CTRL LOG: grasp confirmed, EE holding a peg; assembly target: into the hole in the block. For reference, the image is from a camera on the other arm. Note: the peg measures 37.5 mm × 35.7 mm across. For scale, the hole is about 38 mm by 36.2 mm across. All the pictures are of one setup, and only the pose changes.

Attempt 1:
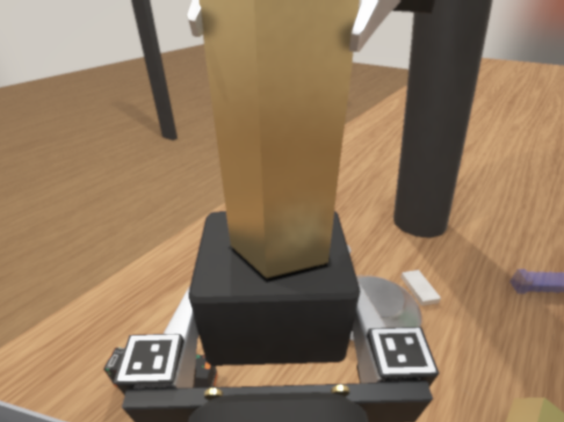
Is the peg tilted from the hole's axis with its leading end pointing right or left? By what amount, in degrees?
0°

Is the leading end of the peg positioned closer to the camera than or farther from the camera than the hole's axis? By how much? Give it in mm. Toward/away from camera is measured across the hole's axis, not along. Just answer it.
0 mm

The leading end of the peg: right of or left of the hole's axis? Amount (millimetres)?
0 mm

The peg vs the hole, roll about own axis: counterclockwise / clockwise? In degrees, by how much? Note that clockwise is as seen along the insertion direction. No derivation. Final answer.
0°

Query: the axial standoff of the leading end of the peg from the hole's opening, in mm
0

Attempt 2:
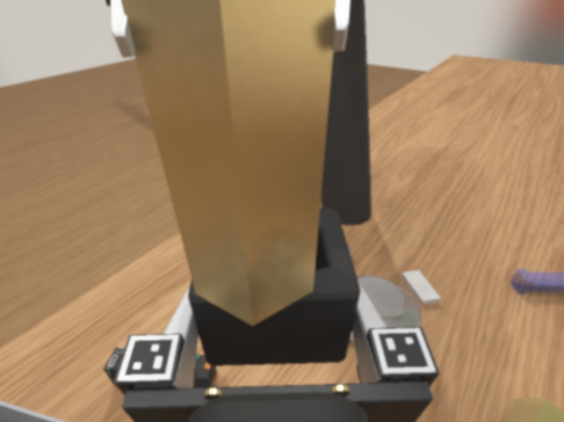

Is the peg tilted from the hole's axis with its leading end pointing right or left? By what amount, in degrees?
0°

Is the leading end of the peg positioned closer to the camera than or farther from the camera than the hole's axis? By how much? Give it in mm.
21 mm closer

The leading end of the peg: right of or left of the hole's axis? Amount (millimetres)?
10 mm left

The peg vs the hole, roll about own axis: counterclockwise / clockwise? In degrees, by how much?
18° counterclockwise

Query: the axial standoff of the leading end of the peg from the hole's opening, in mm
2

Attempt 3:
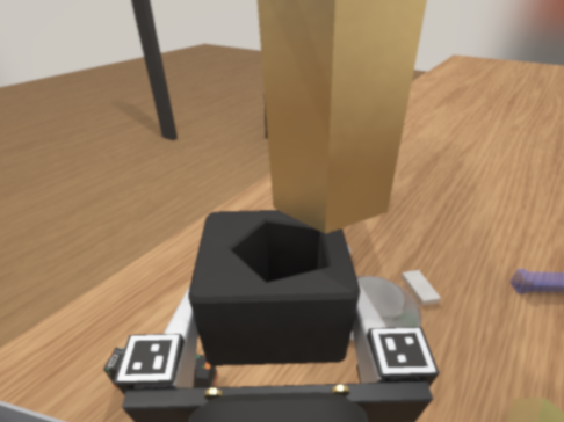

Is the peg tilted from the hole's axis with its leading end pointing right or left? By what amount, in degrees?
3° right

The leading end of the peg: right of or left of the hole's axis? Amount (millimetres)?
16 mm right

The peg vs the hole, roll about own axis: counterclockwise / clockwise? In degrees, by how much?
6° counterclockwise

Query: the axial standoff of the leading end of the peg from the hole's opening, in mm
18

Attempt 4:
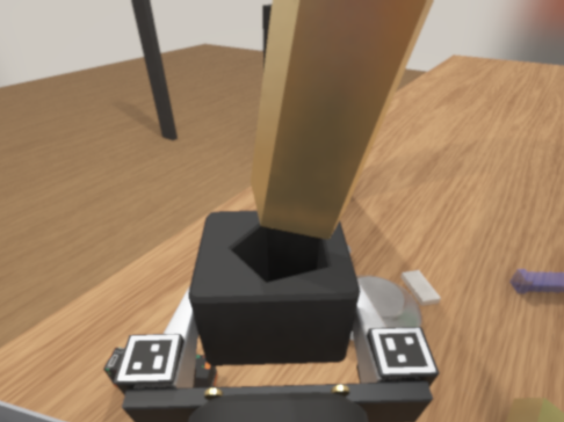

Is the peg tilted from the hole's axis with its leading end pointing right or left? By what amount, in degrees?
11° left

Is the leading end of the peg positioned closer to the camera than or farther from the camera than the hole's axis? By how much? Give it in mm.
4 mm farther

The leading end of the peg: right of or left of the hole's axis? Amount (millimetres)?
6 mm right

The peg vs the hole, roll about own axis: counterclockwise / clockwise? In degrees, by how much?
26° clockwise

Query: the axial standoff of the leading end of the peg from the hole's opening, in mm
16

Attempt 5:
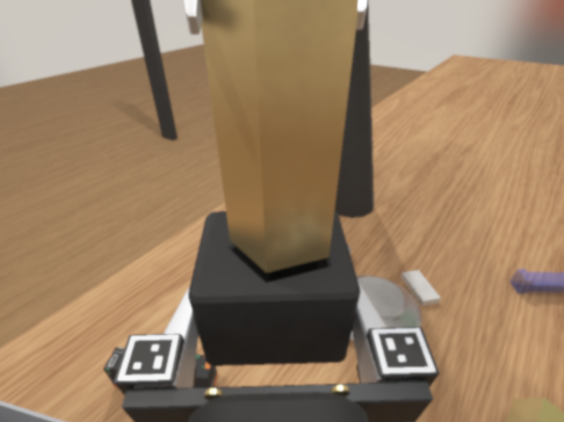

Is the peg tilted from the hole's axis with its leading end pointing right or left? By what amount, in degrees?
0°

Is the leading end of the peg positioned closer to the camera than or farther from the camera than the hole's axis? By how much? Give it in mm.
0 mm

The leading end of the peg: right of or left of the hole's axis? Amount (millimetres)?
0 mm

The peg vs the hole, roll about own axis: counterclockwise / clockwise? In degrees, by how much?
0°

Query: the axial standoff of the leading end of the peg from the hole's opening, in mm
2

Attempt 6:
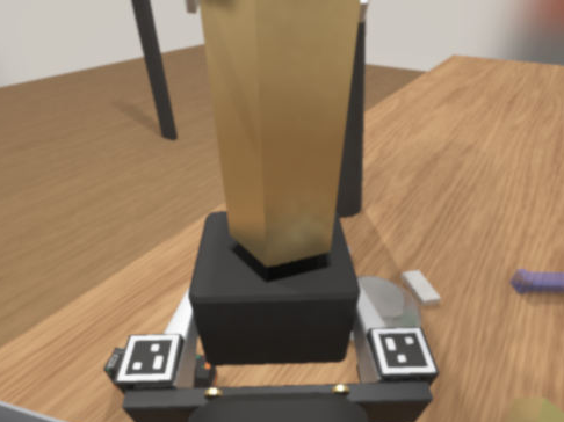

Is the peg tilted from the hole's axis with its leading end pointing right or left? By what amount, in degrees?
0°

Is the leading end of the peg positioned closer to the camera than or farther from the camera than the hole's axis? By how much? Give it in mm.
0 mm

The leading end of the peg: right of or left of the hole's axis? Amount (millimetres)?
0 mm

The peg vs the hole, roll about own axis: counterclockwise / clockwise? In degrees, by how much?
0°

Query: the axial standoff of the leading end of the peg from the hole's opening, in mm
5

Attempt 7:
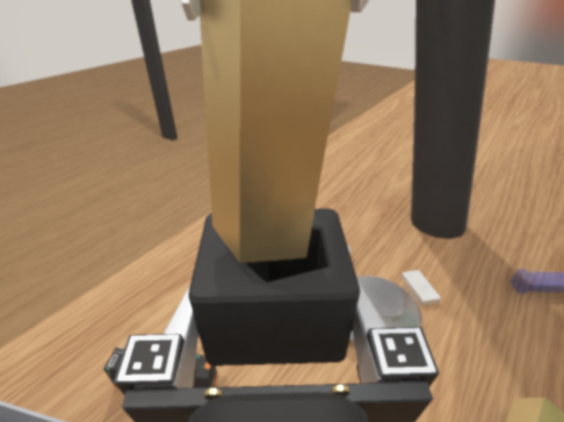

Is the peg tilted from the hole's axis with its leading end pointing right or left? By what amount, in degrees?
5° left

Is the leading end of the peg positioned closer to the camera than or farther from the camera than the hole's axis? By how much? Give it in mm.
0 mm

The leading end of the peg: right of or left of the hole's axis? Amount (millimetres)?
7 mm left

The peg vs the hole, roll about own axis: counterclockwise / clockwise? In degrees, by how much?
7° clockwise

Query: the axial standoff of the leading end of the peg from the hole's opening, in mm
5

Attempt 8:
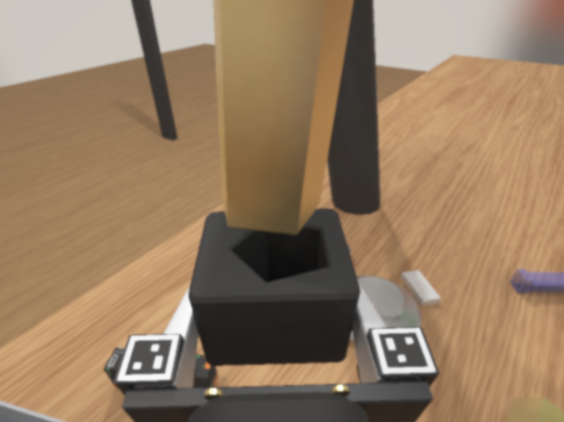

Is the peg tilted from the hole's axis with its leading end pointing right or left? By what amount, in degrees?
5° left

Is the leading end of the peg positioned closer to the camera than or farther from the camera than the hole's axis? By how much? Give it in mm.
5 mm farther

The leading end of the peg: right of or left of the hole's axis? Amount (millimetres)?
5 mm left

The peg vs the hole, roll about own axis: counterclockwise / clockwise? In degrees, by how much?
26° clockwise

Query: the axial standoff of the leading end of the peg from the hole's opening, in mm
13
